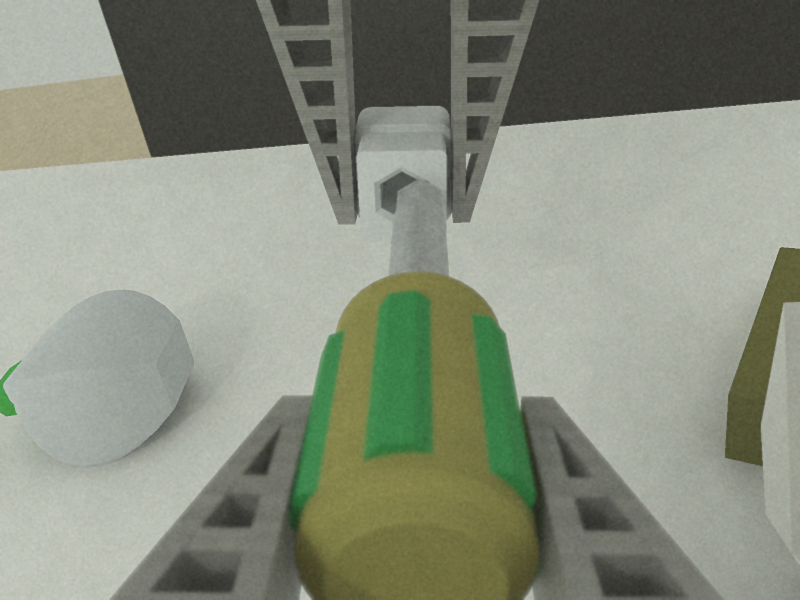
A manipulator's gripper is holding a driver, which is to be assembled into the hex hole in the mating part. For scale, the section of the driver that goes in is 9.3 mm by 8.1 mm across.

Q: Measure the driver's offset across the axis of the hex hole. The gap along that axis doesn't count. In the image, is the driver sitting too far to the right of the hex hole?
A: Yes
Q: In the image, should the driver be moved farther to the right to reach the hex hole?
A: No
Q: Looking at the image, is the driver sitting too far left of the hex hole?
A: No
